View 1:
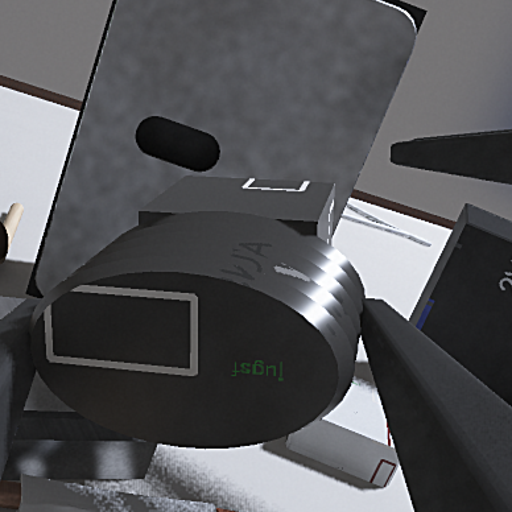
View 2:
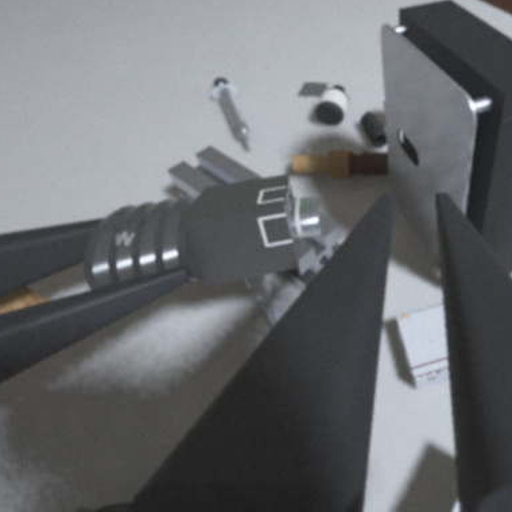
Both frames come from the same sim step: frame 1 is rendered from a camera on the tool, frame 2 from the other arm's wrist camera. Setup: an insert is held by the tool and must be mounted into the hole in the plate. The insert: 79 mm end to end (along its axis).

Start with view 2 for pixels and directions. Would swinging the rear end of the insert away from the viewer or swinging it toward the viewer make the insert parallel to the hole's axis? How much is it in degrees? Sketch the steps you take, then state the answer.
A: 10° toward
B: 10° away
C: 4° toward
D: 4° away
If it were straight, the insert would be seen about 84° from end-on
It's seen about 94° from end-on
Its rear end leans 94 - 84 = 10° away from the viewer, so its leading end points toward the viewer
So: A
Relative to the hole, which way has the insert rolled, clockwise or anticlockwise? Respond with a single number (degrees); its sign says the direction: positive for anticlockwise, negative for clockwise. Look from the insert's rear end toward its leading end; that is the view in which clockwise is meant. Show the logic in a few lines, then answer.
Across its leading end, its midline runs from x=316, y=203 to x=320, y=224
Matched to the hole, that would run from x=316, y=205 to x=320, y=222
So it's rolled about 20° anticlockwise
So: 20
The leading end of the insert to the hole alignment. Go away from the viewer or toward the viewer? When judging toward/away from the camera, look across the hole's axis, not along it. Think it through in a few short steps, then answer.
View 2: leading end at x=318, y=214, hole at x=407, y=147
View 1: leading end at x=265, y=231, hole at x=177, y=144
Let g be the gap along the axis, d the offset away from view 2's camera, and s the offset downward in view 2
s ≈ 16.4 mm
In view 2 it looks 45.1 mm out along the axis: 0.94 g + 0.34 d - 0.01 s = 45.1
In view 1 it looks 23.0 mm across the axis (right is positive): -0.84 d + 0.55 s = 23.0
Solving: g = 54.2 mm, d = -16.6 mm
So: Away
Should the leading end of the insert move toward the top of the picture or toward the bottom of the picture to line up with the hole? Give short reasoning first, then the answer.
Leading end at x=318, y=214, hole at x=407, y=147
Gap along the axis ≈ 54.2 mm
Pushed straight in, it lands at x=429, y=175
Its miss has a component of 33.4 px toward the bottom of the picture
Scale that way ≈ 2.04 px/mm
Offset = 33.4 / 2.04 = 16.4 mm
So: Up
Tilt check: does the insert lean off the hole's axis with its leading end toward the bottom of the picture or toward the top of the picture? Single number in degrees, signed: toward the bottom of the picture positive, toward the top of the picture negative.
9
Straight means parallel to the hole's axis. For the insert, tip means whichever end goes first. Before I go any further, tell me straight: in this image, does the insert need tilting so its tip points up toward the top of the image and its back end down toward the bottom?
Yes
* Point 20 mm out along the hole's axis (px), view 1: x=175, y=161
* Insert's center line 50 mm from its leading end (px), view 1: x=220, y=299
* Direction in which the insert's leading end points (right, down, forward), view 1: [0.22, -0.31, 0.93]
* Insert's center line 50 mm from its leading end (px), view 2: x=195, y=236
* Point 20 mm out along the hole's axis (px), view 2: x=371, y=159
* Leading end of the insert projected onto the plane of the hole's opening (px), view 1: x=254, y=171
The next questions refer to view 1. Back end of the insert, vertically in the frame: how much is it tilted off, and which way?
4°, up
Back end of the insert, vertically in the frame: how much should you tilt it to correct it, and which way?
4°, down
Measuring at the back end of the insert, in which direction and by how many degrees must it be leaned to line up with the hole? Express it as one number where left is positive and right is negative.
-13°
